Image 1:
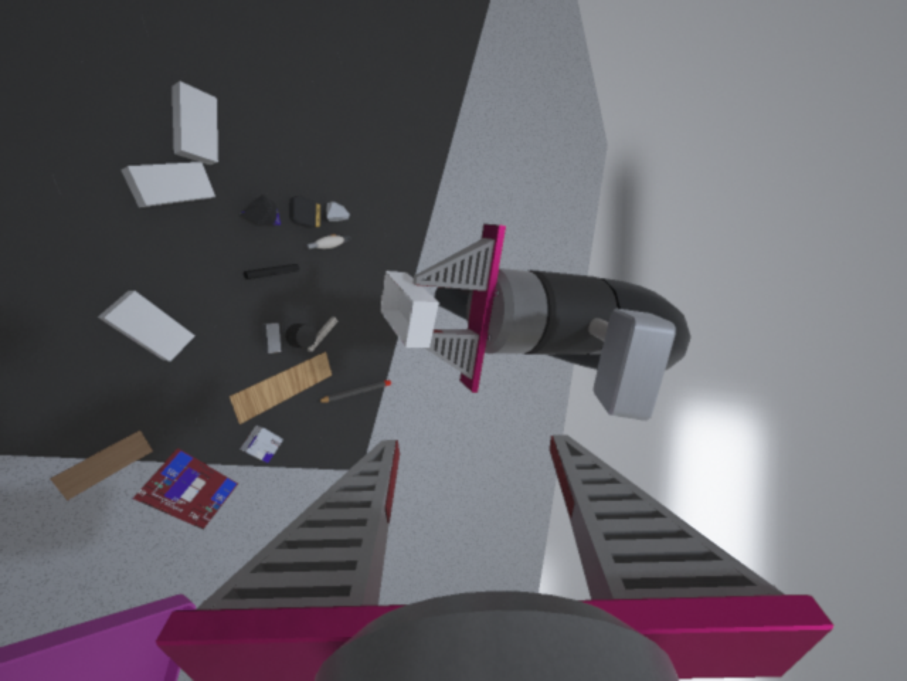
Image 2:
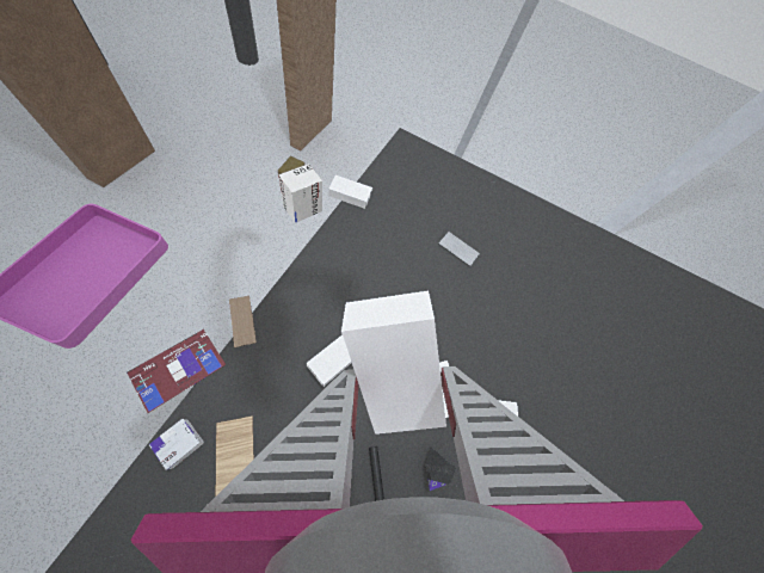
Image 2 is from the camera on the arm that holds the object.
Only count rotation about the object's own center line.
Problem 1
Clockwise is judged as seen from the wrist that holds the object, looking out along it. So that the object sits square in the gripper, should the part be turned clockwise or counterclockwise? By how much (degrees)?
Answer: Clockwise, 8°

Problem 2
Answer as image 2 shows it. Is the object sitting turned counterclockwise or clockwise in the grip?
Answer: Counterclockwise

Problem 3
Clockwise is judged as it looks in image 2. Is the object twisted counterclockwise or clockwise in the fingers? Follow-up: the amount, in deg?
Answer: Counterclockwise, 8°
